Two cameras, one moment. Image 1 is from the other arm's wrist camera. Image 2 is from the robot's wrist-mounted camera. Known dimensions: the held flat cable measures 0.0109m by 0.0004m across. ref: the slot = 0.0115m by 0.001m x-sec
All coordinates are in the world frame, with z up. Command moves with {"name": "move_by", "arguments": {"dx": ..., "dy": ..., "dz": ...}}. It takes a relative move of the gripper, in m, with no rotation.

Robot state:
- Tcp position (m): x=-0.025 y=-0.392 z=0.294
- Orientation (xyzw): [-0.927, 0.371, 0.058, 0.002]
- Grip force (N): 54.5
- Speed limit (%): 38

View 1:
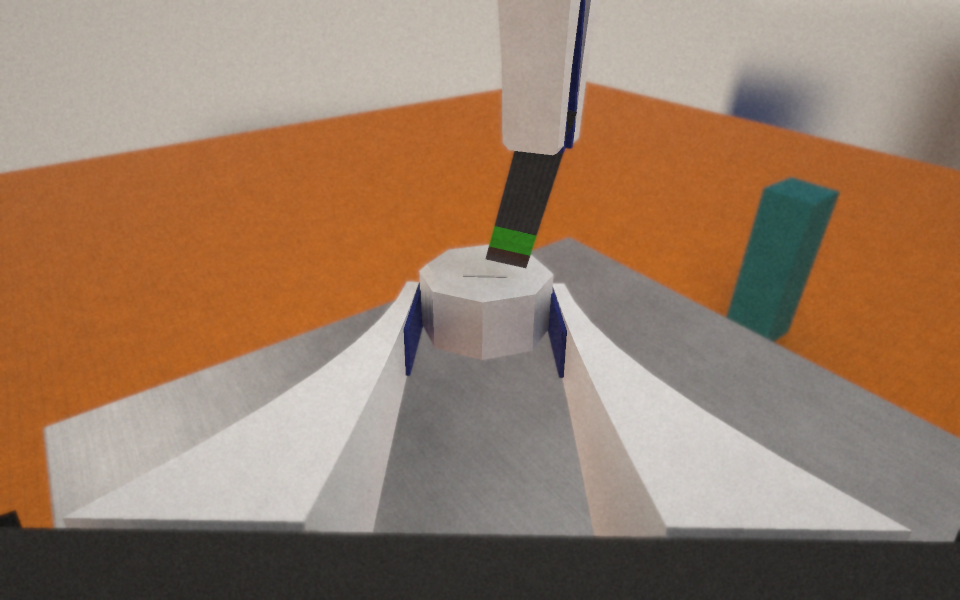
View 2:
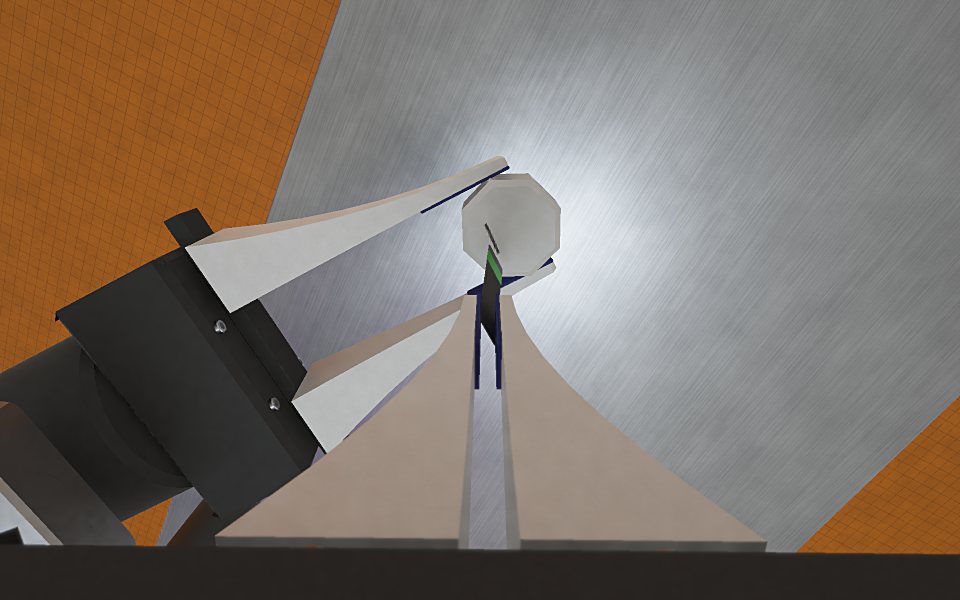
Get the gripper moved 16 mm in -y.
{"name": "move_by", "arguments": {"dx": 0.000, "dy": -0.016, "dz": 0.000}}
